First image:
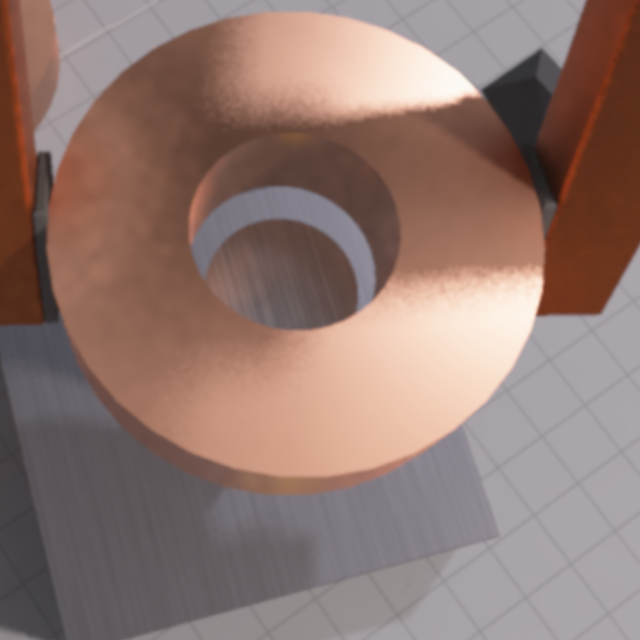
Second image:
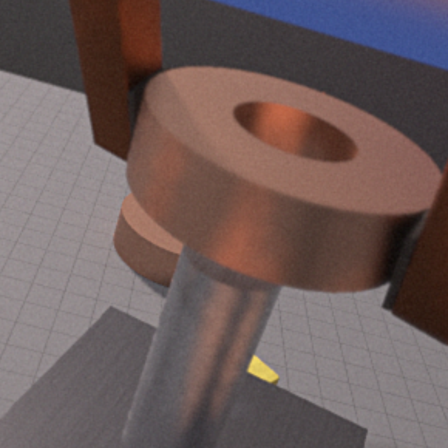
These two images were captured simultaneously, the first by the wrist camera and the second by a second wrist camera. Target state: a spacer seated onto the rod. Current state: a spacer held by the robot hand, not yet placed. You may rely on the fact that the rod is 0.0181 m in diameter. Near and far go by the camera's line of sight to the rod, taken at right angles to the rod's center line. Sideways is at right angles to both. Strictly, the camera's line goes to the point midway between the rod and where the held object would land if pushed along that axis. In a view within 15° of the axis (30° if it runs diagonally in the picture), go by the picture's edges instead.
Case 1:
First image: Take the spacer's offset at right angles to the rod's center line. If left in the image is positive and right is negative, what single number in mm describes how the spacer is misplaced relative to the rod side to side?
+1 mm
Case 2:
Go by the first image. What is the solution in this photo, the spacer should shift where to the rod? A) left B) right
B
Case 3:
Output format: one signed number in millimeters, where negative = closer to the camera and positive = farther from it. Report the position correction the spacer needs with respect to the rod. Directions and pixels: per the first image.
2
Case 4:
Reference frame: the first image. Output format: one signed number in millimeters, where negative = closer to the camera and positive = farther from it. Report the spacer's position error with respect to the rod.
-2
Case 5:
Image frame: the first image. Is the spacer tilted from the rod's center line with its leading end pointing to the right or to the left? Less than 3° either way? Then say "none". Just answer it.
none
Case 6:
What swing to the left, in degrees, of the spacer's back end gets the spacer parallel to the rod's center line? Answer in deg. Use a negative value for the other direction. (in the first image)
-1
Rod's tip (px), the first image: (281, 291)
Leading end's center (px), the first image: (280, 273)
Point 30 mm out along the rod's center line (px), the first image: (320, 197)
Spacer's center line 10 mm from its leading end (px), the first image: (290, 240)
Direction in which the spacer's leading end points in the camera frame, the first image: [0.01, 0.29, 0.96]
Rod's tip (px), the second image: (235, 259)
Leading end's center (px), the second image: (267, 203)
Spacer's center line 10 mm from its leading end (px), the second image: (288, 148)
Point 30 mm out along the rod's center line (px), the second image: (295, 93)
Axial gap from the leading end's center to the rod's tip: 0.011 m
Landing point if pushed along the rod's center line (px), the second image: (246, 260)
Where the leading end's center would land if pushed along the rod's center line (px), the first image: (269, 302)
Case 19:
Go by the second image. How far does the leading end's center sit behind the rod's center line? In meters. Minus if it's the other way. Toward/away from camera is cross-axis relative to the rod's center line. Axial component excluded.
0.001
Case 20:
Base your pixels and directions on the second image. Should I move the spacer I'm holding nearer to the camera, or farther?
I should move it nearer.
